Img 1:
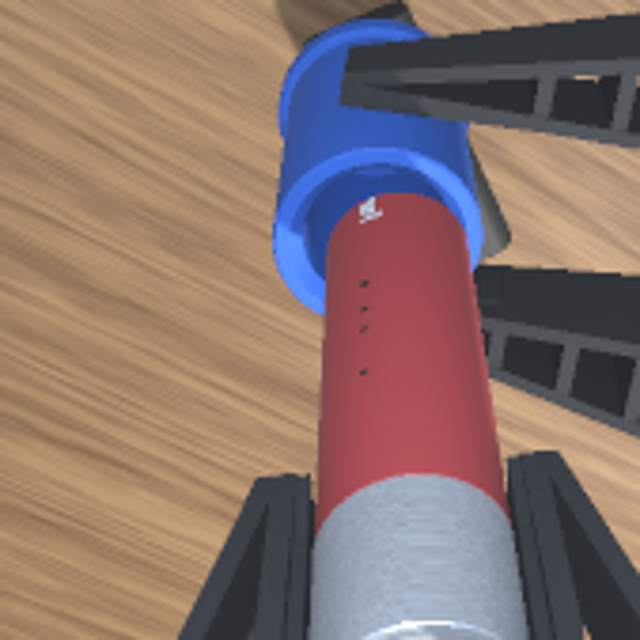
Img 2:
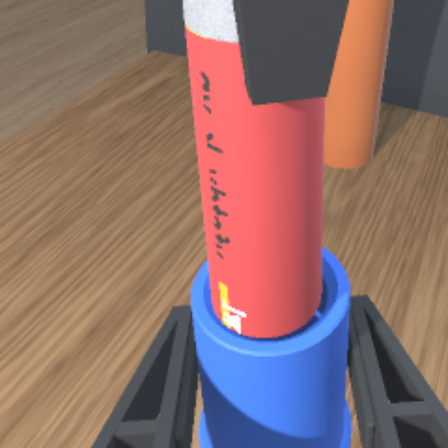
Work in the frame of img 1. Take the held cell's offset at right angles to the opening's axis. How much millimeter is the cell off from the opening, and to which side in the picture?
2.4 mm to the right
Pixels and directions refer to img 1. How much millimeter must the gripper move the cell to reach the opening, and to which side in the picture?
2.4 mm to the left
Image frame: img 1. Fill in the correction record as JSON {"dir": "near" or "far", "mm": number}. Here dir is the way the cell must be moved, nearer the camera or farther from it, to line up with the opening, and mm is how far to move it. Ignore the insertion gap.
{"dir": "near", "mm": 1.1}
